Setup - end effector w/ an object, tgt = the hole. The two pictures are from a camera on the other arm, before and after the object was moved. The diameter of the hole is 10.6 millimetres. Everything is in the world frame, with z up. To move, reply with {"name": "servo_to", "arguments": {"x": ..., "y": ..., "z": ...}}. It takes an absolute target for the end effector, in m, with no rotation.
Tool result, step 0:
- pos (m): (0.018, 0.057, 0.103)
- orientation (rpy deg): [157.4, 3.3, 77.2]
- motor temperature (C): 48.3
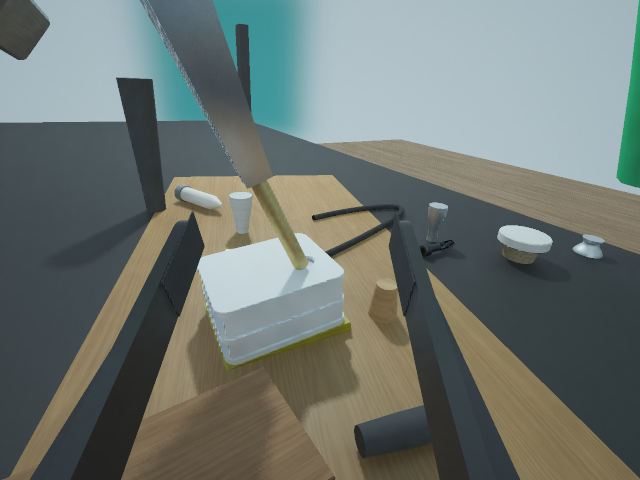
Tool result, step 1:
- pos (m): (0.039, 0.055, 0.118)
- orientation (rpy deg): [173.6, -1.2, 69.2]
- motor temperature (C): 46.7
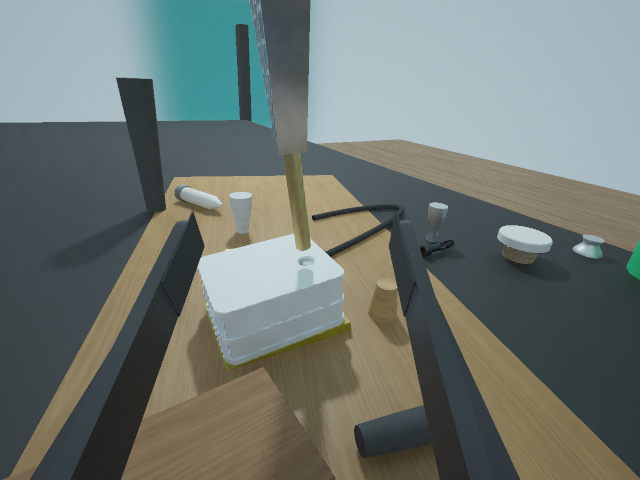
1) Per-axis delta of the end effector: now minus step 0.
(0.021, -0.002, 0.015)
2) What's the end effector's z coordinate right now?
0.118
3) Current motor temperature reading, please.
46.7 C
